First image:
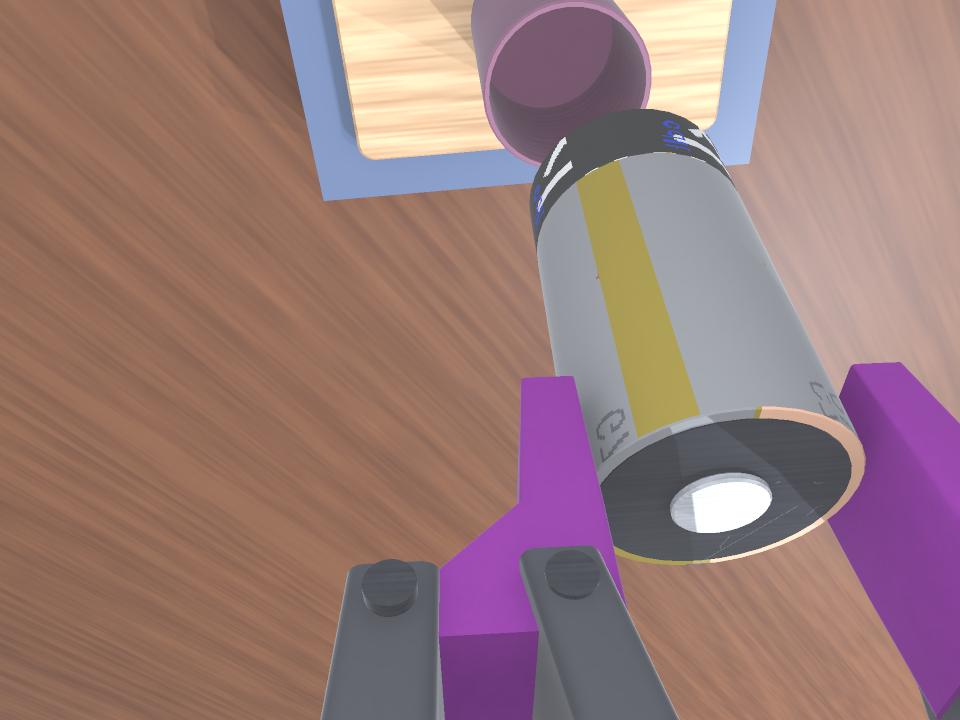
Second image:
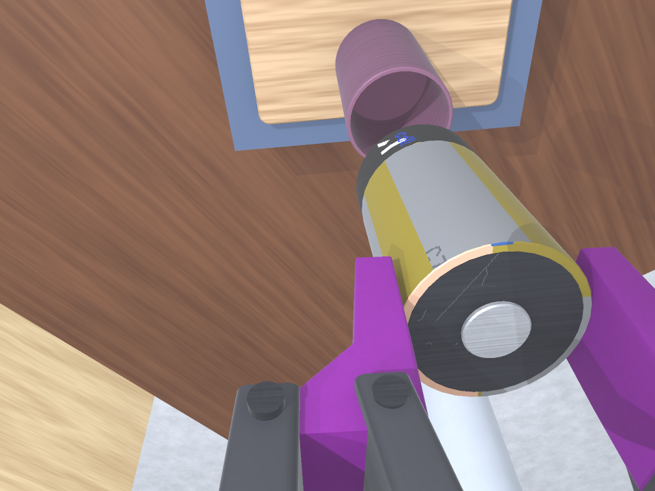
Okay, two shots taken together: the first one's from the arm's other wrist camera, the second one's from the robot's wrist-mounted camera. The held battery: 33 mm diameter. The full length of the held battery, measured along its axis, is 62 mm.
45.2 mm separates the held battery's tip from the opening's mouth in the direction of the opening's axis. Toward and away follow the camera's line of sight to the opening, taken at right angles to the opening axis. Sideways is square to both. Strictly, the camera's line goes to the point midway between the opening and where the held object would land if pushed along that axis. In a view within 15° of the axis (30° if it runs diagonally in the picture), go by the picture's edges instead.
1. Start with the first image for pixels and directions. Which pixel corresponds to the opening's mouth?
(567, 91)

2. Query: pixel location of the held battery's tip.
(624, 196)

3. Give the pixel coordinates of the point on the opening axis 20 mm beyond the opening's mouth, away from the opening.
(582, 126)

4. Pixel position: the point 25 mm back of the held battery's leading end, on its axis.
(654, 293)

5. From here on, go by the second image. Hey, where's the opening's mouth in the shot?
(399, 120)

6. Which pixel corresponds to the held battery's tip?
(416, 183)

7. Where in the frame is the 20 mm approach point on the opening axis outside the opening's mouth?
(410, 148)

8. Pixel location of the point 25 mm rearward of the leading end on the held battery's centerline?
(440, 227)

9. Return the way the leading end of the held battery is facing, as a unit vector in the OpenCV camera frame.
[-0.06, -0.50, 0.86]

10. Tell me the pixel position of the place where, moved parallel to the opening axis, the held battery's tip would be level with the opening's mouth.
(390, 113)

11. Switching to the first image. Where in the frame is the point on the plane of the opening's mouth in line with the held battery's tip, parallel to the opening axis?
(581, 103)

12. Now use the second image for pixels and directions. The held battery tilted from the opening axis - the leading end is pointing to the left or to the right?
left

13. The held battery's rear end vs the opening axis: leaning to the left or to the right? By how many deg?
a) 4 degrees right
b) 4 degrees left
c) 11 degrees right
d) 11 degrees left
a

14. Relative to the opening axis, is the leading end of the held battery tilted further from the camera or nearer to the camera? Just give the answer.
further

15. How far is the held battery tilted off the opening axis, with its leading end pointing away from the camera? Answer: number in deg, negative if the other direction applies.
8

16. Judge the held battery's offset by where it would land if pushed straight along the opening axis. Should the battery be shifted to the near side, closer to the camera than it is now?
No

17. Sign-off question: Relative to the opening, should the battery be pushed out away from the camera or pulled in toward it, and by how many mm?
Out away from the camera, 3.8 mm
